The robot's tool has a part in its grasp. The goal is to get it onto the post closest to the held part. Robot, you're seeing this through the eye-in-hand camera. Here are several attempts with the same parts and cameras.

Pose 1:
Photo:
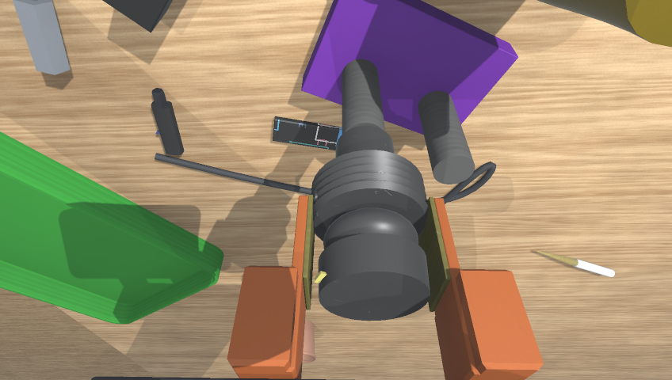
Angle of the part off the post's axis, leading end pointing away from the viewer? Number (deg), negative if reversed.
0
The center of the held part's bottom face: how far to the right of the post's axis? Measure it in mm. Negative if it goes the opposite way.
0.0
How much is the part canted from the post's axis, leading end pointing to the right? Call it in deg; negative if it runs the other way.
0
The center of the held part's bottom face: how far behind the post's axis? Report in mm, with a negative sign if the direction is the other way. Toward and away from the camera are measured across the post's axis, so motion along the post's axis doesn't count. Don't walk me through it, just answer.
0.0
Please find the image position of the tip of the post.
(363, 140)

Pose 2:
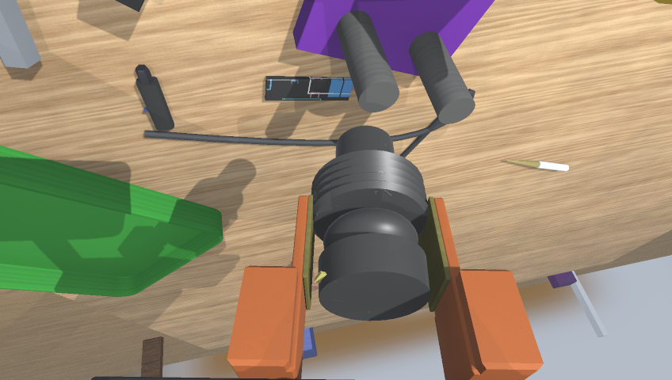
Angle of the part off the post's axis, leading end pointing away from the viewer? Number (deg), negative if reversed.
14
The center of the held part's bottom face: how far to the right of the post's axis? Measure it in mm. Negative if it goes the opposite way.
-11.6
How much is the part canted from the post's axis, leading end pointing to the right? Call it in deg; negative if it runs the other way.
8
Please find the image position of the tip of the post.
(379, 97)

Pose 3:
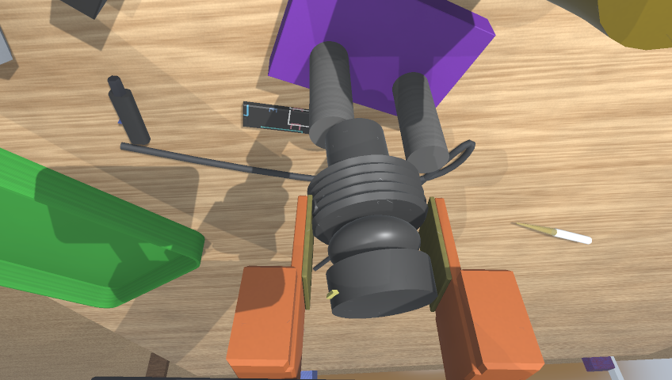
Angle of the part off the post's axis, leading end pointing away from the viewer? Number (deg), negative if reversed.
-5
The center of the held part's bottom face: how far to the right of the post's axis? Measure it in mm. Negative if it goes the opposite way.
7.9
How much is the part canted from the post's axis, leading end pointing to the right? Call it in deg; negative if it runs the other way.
-4
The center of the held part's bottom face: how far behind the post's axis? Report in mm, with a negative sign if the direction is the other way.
1.1
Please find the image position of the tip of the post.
(332, 133)

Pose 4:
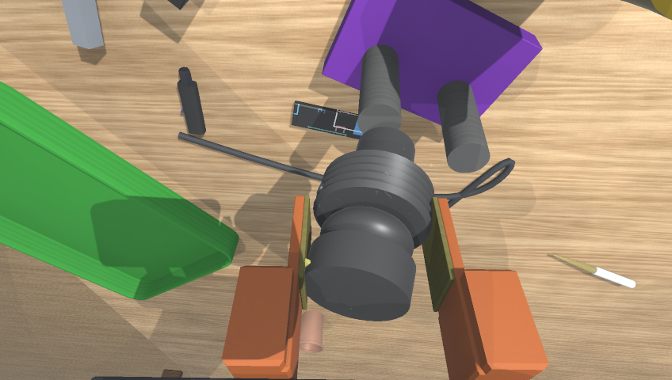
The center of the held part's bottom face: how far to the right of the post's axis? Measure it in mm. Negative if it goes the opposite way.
2.7
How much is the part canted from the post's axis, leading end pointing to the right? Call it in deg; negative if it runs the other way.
8
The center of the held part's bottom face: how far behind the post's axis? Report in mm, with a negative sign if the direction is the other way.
3.9
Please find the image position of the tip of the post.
(379, 122)

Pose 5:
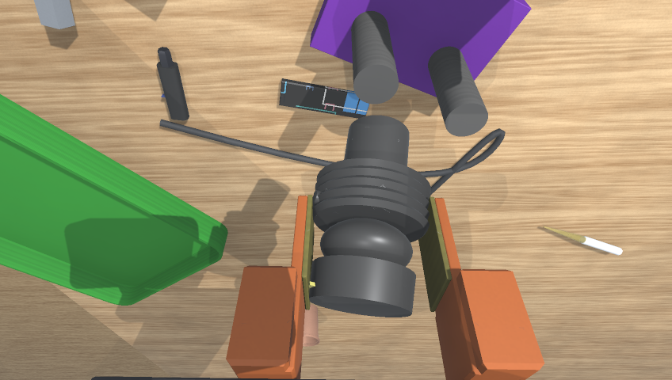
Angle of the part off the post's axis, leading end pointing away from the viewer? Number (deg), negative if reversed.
-14
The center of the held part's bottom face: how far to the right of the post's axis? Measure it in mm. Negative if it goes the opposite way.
-1.0
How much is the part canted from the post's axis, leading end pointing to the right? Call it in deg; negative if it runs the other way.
10
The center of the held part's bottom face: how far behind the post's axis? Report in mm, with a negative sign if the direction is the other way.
7.3
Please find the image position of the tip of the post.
(376, 85)

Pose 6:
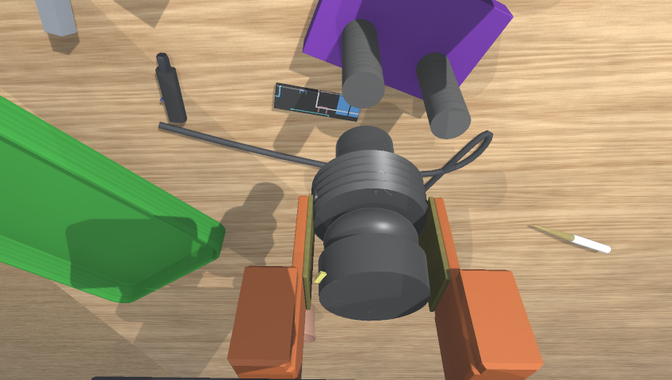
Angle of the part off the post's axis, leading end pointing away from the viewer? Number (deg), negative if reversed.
0
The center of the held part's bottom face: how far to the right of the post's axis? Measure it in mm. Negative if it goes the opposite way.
-1.2
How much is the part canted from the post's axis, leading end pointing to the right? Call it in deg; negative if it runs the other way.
0
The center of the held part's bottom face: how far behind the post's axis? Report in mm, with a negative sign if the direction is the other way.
10.1
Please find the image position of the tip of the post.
(363, 90)

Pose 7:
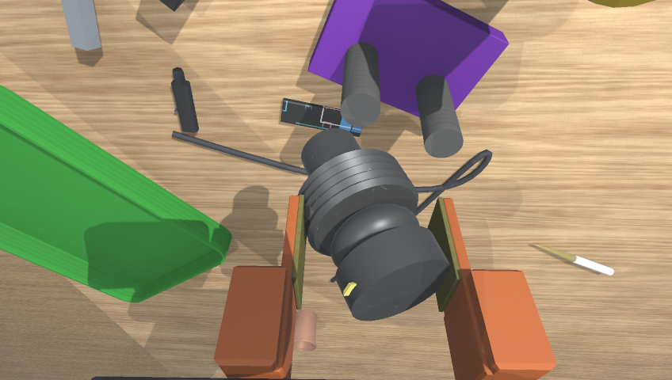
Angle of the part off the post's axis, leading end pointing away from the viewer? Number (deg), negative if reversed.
-1
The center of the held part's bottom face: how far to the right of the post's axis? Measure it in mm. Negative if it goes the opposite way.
-11.7
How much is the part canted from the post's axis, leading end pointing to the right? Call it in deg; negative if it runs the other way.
-23
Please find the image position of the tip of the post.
(360, 110)

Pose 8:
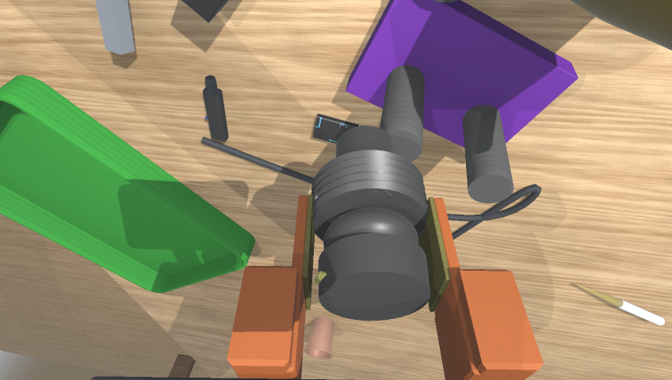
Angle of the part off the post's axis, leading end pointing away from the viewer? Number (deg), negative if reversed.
0
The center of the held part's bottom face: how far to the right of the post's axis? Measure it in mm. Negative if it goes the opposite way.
-13.3
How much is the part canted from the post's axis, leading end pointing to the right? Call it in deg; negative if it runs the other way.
-10
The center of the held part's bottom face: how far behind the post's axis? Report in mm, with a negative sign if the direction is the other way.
-0.4
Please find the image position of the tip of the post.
(399, 147)
